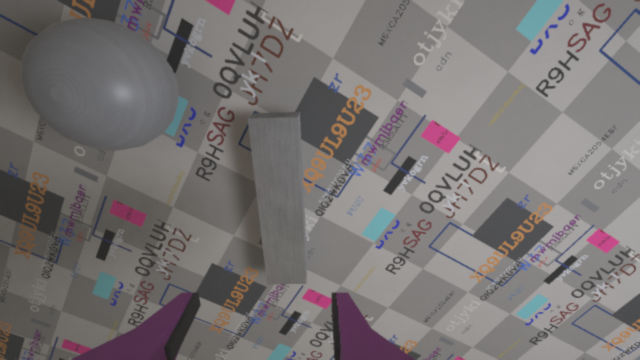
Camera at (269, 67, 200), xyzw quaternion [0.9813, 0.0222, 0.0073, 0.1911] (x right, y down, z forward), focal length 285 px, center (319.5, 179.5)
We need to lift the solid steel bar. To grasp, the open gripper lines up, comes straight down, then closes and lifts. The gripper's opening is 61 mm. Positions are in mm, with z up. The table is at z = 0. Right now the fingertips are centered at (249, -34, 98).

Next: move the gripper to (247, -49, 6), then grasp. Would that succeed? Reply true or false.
true

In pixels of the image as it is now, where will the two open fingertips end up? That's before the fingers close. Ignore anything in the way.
(244, 224) and (322, 224)

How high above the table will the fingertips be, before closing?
6 mm

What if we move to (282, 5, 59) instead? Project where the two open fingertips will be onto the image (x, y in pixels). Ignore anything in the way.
(281, 189) and (393, 189)

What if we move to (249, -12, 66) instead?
(218, 222) and (331, 222)

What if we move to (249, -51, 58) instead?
(227, 270) and (327, 270)

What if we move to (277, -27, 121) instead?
(248, 332) and (408, 332)
